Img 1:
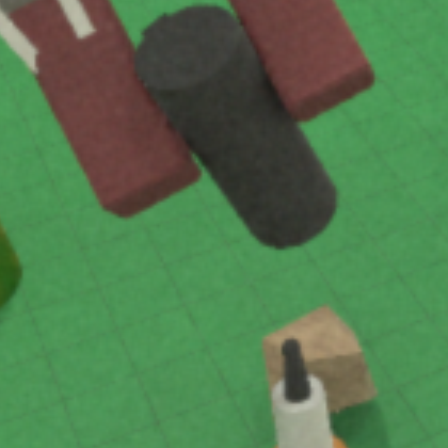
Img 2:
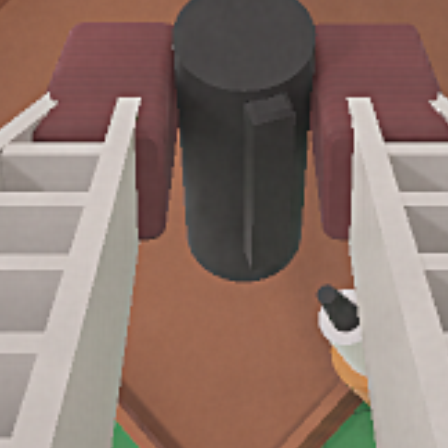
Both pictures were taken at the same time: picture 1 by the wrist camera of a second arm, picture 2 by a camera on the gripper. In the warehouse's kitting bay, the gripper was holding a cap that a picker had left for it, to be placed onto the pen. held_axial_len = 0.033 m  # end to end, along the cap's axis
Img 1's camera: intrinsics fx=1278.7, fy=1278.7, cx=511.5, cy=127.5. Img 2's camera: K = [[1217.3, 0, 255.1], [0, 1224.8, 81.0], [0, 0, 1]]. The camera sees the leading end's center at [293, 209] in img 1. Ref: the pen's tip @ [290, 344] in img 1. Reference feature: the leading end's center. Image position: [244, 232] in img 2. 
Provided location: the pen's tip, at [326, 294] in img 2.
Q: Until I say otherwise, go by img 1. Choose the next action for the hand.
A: Swing the cap's tail end 16.3° right and 13.5° away from the camera, pivoting on its leading end. Move the cap 2.8 mm left and 0.6 mm toward the camera. Then guide it straight on.
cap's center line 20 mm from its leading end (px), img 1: [232, 116]
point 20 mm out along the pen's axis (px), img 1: [274, 234]
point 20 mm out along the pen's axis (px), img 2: [278, 238]
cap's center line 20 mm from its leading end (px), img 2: [244, 122]
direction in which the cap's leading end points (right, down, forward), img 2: [-0.01, 0.61, 0.79]
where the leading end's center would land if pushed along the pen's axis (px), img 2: [304, 297]
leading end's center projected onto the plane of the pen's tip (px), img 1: [310, 338]
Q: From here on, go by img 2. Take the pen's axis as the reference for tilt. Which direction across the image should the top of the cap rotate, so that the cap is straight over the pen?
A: Left
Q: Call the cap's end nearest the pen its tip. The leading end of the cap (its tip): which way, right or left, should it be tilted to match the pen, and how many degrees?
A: Right, 18.4°
